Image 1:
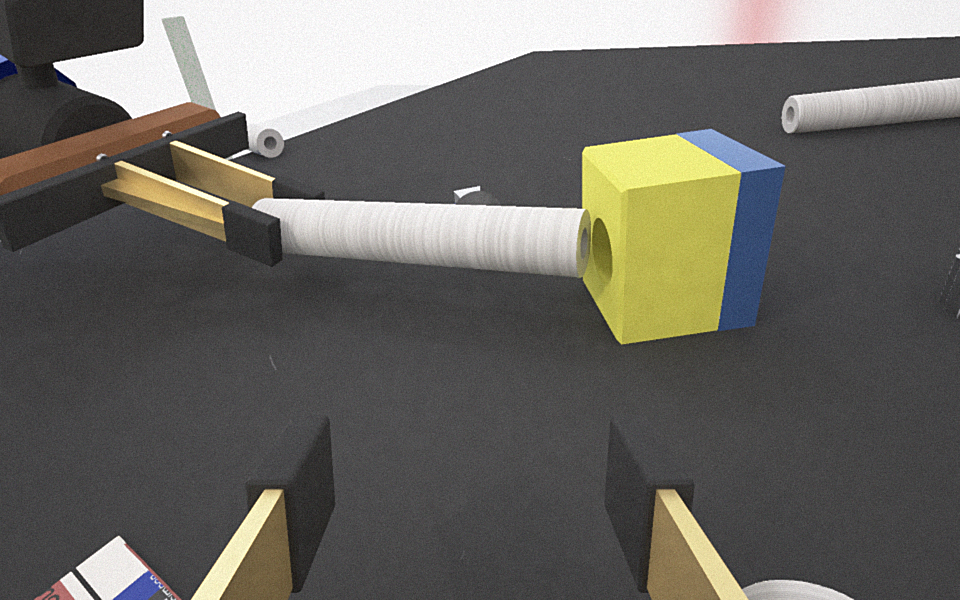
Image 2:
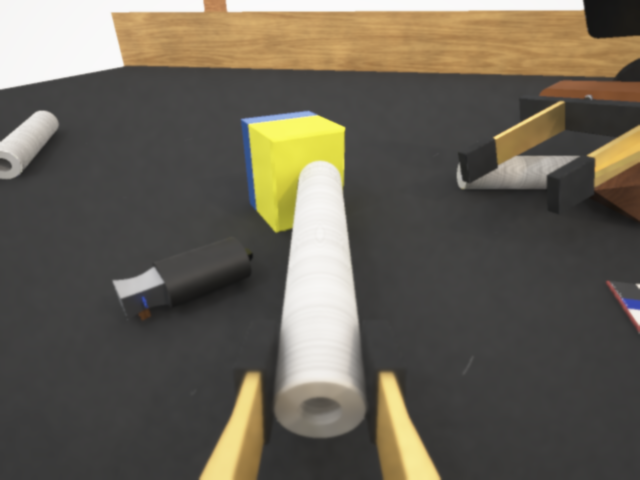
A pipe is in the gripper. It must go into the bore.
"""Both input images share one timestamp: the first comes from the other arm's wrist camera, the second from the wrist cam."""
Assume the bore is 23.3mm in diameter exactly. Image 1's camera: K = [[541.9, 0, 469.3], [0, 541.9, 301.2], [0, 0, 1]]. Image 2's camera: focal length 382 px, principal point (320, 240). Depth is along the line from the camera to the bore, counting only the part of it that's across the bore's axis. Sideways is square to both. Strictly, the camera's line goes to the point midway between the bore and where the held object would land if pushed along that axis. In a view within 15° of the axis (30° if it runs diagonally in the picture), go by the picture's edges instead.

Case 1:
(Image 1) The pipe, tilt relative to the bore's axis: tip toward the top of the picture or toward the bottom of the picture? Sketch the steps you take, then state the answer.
Tip at (584, 243)
50 mm back along its center line: (450, 235)
If it were straight, that would be at (437, 264)
The difference has a component of 28.8 px toward the top of the picture
At about 2.84 px/mm, that's 28.8 / 2.84 = 10.1 mm
Its tail end leans asin(10.1 / 50) = 12° that way, so its tip points toward the bottom of the picture
=> Down

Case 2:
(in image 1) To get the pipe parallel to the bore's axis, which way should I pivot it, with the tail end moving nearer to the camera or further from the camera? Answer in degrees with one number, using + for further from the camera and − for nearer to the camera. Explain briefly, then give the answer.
If it were straight, the pipe would be seen about 76° from end-on
It's seen about 102° from end-on
Its tail end leans 102 - 76 = 26° further from the camera, so its tip points nearer to the camera
=> -26

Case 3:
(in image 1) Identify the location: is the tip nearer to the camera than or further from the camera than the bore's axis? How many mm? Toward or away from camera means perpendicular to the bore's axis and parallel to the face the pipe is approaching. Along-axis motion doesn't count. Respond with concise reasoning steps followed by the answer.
Image 1: tip at (584, 243), bore at (601, 251)
Image 2: tip at (320, 181), bore at (315, 183)
Let g be the gap along the axis, d the offset away from image 1's camera, and s the offset downward in image 1
s ≈ -3.7 mm
In image 1 it looks 5.4 mm out along the axis: 0.96 g + 0.27 d = 5.4
In image 2 it looks -2.5 mm across the axis (down is positive): 0.94 d + 0.35 s = -2.5
Solving: g = 6.0 mm, d = -1.3 mm
=> 1.3 mm nearer
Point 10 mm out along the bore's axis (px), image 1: (572, 256)
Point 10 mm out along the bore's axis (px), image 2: (324, 190)
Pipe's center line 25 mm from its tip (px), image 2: (320, 201)
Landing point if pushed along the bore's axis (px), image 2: (315, 177)
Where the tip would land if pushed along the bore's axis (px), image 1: (601, 241)
